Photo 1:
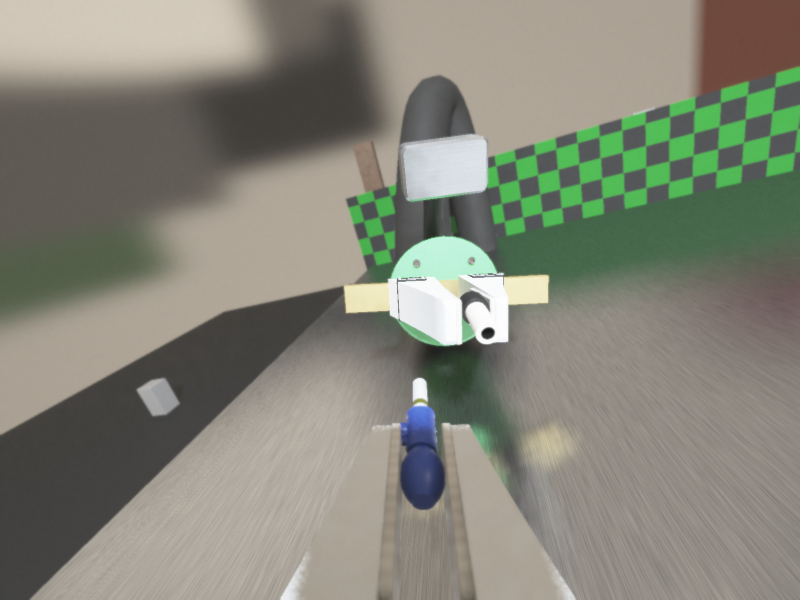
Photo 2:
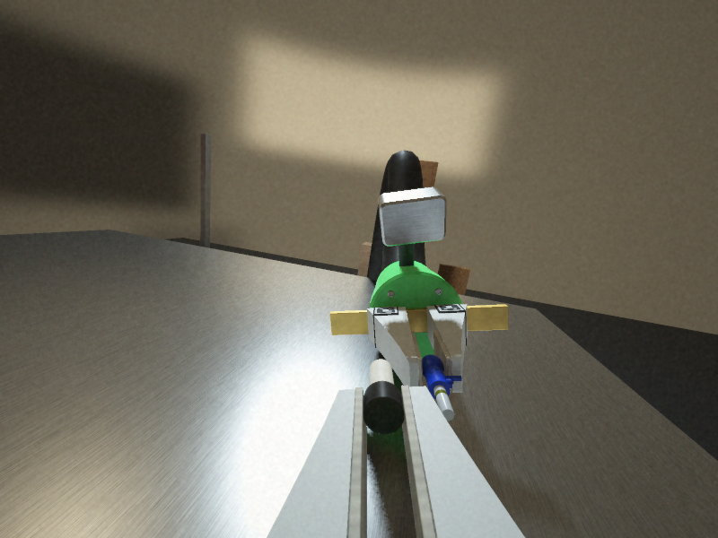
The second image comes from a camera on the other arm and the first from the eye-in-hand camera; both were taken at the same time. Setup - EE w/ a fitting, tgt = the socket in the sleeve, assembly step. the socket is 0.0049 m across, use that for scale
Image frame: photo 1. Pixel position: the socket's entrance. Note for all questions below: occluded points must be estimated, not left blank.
[488, 333]

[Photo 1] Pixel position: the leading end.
[419, 383]

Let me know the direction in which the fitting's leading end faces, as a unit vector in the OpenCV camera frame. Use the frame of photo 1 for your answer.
[0.04, -0.39, 0.92]

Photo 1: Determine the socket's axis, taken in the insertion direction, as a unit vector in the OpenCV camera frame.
[-0.01, -0.39, 0.92]

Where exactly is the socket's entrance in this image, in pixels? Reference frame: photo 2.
[380, 369]

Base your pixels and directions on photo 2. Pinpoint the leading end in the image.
[447, 415]

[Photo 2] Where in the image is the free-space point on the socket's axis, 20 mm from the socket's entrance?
[379, 345]

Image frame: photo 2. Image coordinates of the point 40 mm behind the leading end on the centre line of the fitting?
[430, 361]

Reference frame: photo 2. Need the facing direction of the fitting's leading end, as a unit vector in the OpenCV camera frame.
[-0.10, 0.14, -0.99]

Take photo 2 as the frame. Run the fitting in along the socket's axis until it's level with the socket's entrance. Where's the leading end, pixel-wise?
[448, 415]

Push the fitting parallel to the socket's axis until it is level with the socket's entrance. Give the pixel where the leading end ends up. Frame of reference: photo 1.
[419, 383]

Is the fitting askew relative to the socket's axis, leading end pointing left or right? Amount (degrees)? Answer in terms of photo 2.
left, 3°

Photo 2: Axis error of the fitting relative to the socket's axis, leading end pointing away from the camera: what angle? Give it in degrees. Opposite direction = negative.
-1

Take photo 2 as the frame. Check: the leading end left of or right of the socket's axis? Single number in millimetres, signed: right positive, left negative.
18.5

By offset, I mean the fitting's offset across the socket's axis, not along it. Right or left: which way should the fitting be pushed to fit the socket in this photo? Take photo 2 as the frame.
It should be pushed to the left.

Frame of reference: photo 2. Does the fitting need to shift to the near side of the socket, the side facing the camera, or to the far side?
near

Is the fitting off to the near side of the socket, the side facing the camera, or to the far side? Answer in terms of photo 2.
far

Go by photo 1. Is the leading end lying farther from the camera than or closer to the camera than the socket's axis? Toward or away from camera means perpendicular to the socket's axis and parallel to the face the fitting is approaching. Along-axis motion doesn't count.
farther
